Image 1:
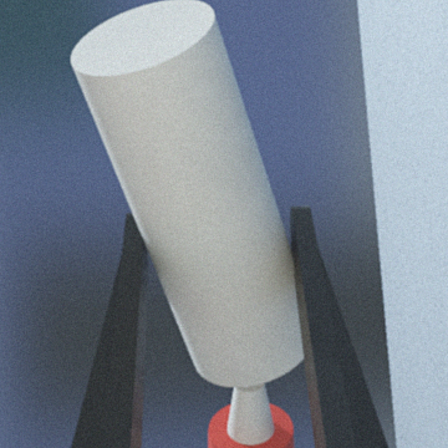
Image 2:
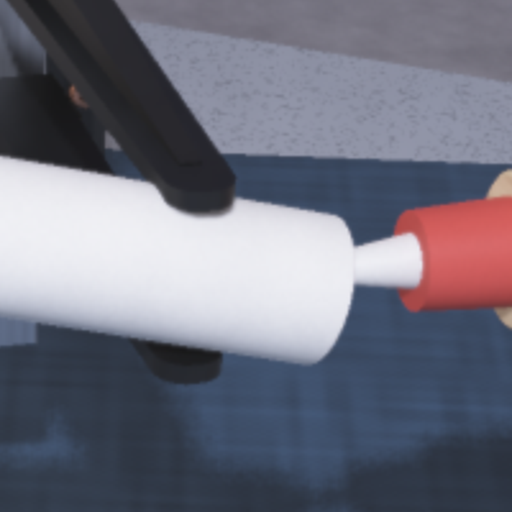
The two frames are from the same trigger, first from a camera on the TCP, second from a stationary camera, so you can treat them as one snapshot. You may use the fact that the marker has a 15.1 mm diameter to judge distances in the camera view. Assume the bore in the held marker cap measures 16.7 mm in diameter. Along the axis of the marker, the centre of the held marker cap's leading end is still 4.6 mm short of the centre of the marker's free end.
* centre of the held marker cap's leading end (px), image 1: (254, 344)
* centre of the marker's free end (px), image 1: (249, 382)
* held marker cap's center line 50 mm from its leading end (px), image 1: (154, 68)
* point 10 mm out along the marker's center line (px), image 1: (248, 331)
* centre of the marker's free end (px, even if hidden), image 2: (344, 267)
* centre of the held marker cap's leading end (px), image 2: (320, 290)
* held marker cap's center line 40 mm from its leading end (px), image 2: (40, 243)
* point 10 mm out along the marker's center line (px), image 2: (273, 274)
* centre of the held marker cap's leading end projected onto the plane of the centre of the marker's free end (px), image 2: (353, 287)
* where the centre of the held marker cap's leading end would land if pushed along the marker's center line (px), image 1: (255, 366)
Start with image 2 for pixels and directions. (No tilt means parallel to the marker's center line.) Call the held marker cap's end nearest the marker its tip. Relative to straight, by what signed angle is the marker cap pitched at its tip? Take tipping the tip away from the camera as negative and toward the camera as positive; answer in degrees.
-6°
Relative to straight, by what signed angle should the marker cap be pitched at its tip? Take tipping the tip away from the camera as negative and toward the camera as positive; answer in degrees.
+6°
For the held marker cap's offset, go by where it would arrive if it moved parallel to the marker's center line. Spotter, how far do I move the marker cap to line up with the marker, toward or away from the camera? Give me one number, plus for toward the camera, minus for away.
-2.9 mm
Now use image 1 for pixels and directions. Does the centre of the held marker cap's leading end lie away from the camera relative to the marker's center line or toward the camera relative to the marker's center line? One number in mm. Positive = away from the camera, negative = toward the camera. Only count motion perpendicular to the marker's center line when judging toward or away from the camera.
3.9
